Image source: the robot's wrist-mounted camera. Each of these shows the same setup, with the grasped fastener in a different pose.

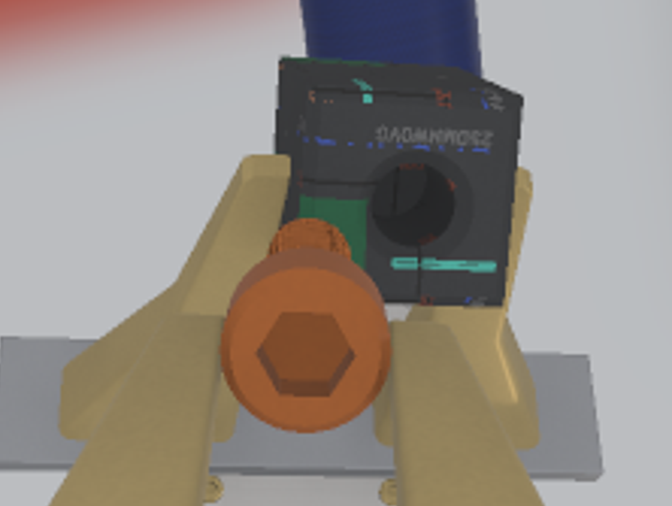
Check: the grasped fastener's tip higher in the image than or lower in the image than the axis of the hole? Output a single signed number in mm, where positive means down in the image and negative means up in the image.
5.2

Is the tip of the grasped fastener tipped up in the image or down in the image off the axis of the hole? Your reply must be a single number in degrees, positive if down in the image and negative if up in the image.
0

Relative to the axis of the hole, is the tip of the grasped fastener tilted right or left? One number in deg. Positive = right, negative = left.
7

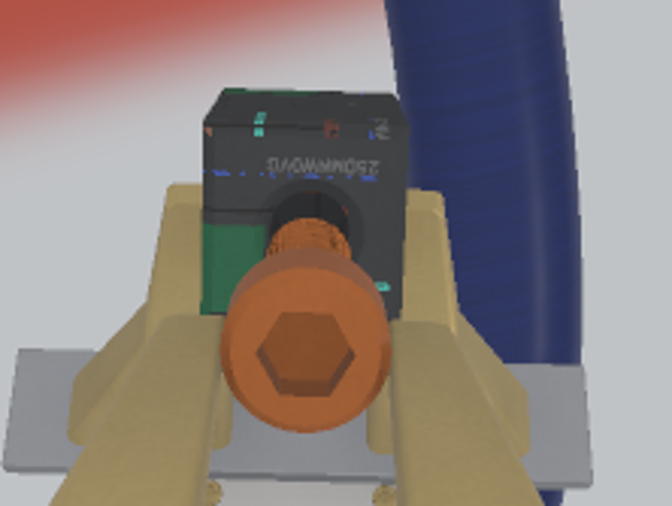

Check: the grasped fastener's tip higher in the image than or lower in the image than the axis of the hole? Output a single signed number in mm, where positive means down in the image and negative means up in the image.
0.0

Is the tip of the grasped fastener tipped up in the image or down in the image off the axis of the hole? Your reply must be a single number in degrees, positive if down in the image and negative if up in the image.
0

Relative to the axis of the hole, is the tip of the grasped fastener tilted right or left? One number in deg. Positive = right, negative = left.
0

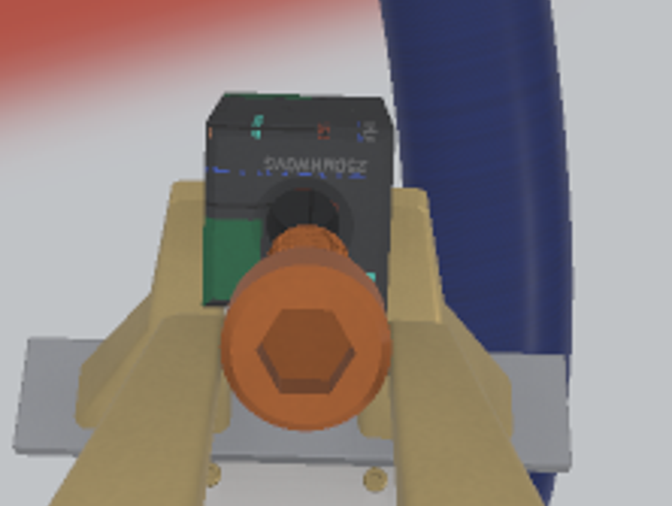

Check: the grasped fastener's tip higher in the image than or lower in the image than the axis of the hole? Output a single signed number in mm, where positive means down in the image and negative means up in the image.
-1.4

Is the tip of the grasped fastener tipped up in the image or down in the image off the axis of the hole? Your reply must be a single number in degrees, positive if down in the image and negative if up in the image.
2

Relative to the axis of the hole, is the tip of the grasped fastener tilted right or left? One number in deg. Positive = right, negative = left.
0

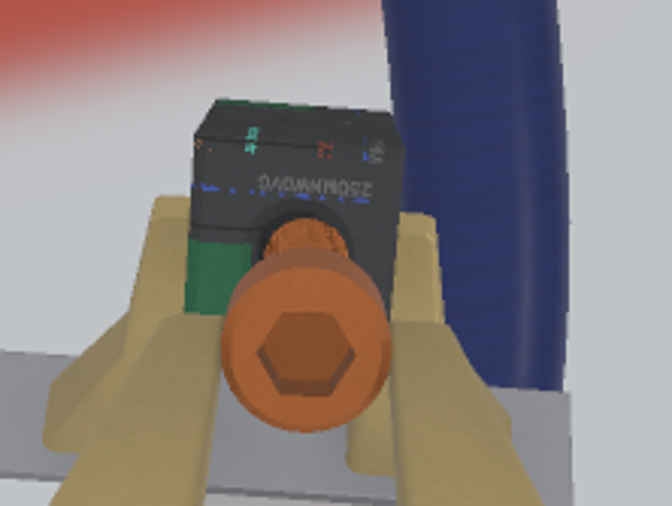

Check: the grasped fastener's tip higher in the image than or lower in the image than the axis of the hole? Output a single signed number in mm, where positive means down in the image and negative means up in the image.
-1.6

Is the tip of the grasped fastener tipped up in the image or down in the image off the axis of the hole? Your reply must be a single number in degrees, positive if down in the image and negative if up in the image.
0

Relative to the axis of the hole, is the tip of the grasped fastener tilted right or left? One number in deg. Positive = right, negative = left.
-1

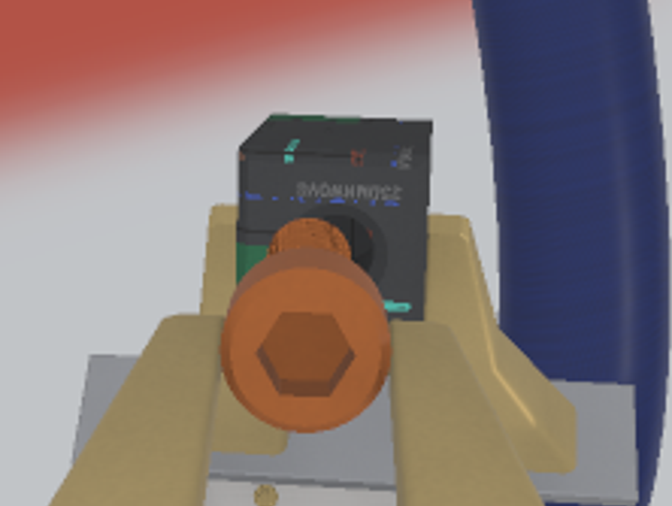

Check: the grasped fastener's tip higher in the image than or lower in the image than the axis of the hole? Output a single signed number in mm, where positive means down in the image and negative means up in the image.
-5.0

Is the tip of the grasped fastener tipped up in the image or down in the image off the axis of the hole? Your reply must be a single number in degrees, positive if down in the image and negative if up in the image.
0

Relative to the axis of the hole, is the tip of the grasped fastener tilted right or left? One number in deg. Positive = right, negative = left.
-5

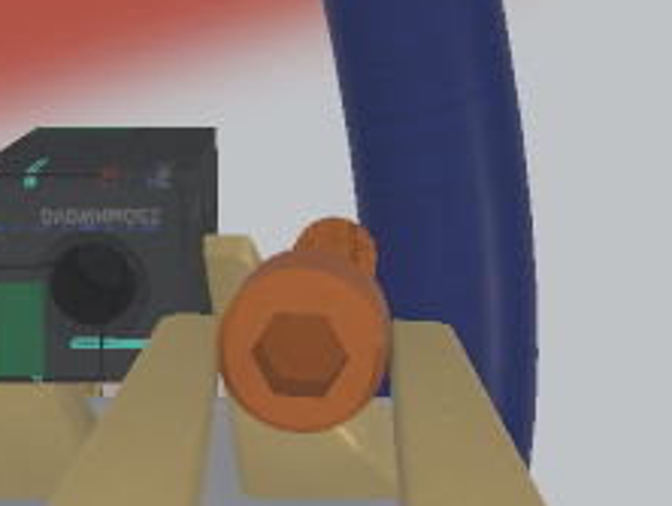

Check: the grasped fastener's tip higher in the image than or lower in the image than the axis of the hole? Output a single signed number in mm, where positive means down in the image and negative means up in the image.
-4.0

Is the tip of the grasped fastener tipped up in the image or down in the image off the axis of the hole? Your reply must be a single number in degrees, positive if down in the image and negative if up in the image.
0

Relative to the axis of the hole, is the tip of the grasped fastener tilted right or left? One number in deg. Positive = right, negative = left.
6
